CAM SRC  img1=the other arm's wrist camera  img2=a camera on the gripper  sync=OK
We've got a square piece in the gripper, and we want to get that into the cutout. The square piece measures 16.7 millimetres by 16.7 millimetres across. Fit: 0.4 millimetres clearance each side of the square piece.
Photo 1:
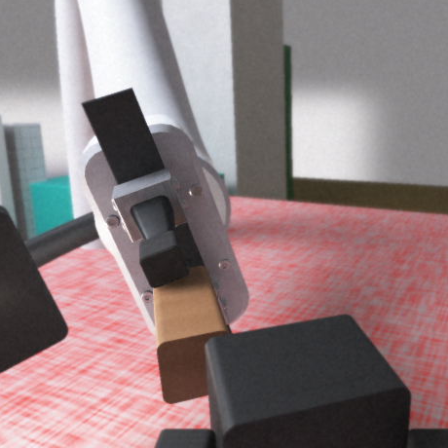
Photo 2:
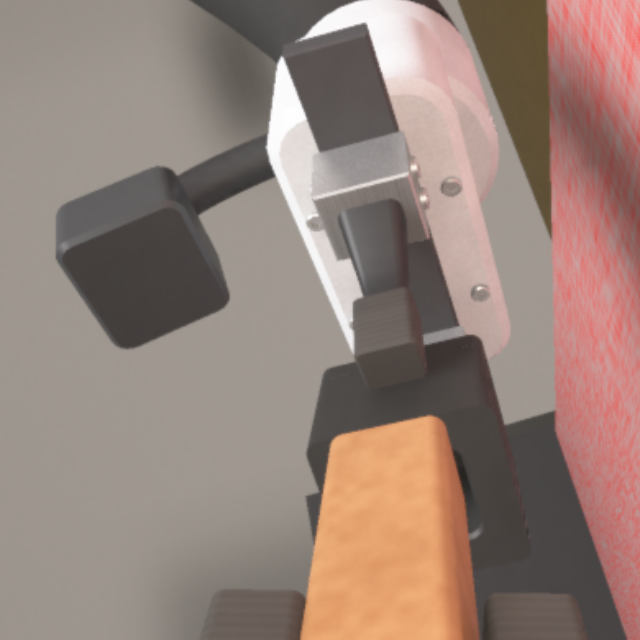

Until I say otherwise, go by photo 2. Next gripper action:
Move the square piece 3.6 mm right and 16.6 mm away from the camera. Then guide it straight in.

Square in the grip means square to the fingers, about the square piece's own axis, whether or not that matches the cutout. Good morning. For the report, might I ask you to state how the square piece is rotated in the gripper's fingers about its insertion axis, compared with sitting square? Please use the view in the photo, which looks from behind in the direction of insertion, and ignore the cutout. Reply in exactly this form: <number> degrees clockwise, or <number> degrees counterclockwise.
15 degrees counterclockwise

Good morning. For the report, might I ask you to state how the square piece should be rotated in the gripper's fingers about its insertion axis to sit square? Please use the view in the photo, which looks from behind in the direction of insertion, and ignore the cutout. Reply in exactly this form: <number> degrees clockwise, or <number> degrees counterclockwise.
15 degrees clockwise

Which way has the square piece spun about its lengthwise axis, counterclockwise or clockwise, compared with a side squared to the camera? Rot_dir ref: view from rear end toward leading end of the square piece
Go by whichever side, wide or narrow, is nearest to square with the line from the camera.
Counterclockwise

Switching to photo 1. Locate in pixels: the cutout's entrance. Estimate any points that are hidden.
[283, 390]

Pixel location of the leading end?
[196, 367]

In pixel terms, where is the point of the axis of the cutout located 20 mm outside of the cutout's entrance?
[263, 339]

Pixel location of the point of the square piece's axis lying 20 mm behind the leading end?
[188, 325]

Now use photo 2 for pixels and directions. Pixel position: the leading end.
[398, 475]

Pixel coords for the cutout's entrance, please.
[421, 503]

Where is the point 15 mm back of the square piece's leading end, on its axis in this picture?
[397, 547]

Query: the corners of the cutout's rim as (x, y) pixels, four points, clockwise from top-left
[356, 471], [459, 448], [483, 533], [385, 554]

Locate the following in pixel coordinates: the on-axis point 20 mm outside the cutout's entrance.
[422, 593]

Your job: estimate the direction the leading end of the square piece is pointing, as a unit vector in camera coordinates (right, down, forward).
[0.00, -0.30, 0.95]

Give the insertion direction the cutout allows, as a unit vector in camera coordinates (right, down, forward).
[0.01, -0.32, 0.95]

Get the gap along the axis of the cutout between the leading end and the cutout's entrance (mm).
15.2 mm

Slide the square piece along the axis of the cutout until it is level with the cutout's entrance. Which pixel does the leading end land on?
[400, 416]

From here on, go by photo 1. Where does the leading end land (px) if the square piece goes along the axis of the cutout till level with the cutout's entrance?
[203, 411]
